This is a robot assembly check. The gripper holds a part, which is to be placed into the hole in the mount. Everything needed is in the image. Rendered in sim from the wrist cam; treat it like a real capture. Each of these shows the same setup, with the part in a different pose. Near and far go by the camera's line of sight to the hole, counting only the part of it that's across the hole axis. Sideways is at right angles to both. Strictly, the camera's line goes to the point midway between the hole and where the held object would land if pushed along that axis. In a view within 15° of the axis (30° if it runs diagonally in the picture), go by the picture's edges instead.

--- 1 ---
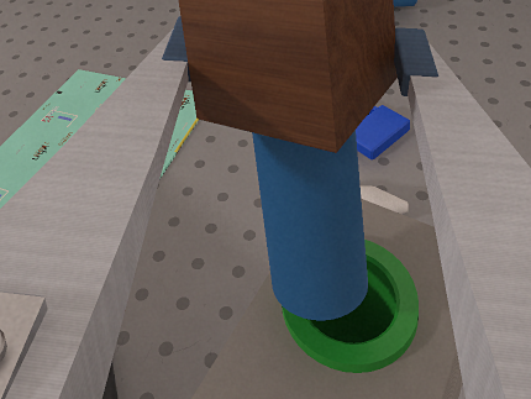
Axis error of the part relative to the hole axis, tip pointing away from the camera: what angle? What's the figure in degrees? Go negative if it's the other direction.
-11.6
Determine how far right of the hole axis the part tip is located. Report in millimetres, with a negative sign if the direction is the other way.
-7.8
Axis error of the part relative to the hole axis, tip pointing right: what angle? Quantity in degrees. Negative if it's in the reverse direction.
+2.3
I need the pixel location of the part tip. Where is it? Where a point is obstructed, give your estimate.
[320, 286]

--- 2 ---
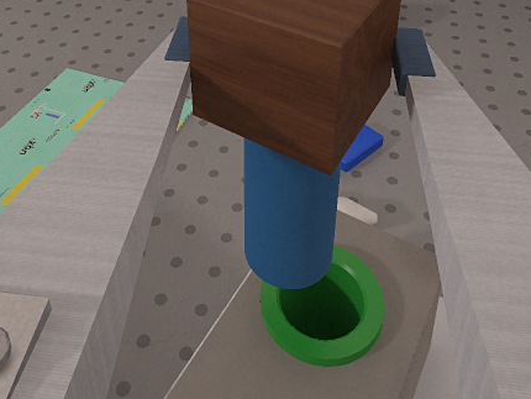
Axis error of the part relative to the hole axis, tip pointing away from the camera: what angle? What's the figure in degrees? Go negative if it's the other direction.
-0.3
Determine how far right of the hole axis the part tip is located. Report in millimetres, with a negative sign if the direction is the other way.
-10.6
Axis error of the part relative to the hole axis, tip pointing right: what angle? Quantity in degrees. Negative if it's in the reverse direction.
-1.4
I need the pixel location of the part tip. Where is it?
[288, 252]

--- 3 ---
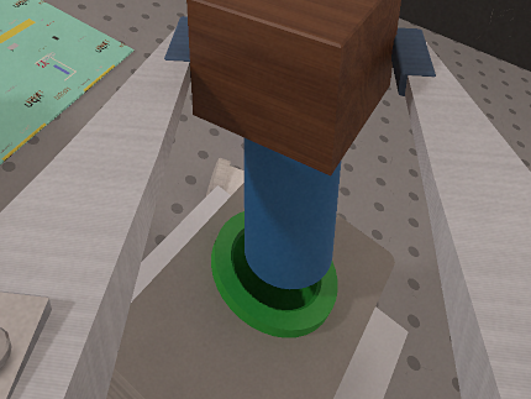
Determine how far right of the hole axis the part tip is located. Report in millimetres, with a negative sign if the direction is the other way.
+1.5
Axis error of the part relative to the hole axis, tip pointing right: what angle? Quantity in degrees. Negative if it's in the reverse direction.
+16.1
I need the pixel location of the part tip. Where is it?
[288, 252]

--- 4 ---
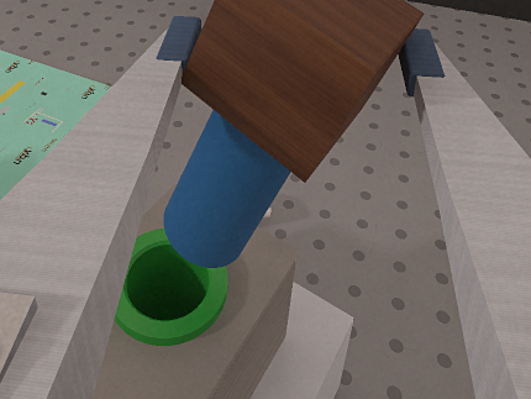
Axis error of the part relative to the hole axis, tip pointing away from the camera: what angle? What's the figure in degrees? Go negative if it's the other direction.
+4.7
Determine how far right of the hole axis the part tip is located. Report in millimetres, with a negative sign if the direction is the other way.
+10.9
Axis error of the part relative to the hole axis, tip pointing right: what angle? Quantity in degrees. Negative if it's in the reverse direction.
-17.9
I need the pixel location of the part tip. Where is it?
[202, 230]

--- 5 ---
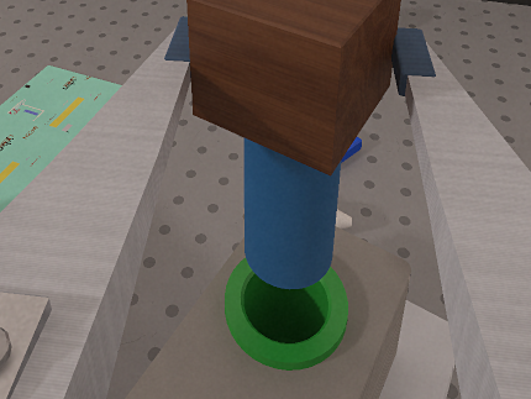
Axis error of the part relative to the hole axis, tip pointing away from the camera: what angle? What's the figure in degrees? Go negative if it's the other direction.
0.0
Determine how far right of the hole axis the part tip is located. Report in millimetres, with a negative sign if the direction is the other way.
+0.1
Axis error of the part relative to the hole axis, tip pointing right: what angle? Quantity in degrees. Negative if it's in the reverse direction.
0.0
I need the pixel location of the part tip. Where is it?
[288, 252]
